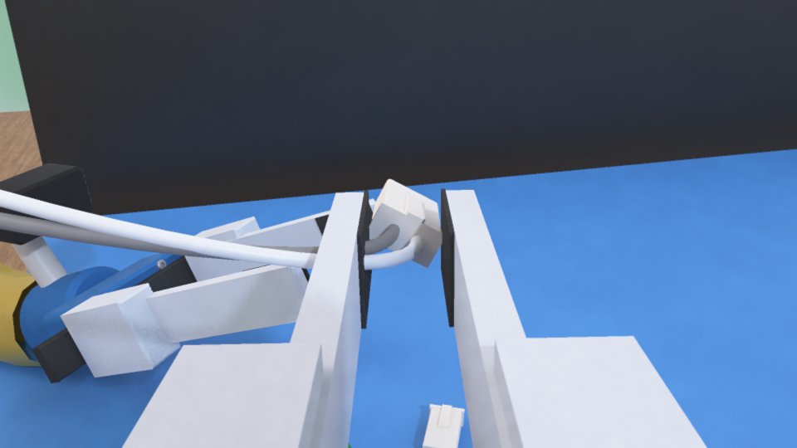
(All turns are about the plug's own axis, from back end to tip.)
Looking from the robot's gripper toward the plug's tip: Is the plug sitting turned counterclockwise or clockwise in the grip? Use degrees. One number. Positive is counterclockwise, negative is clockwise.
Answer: -29
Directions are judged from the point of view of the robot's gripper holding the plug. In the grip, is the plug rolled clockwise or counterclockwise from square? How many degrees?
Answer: 29° clockwise
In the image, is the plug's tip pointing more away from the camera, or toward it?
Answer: away
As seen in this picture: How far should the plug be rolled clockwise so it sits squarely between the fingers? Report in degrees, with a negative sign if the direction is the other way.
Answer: -29
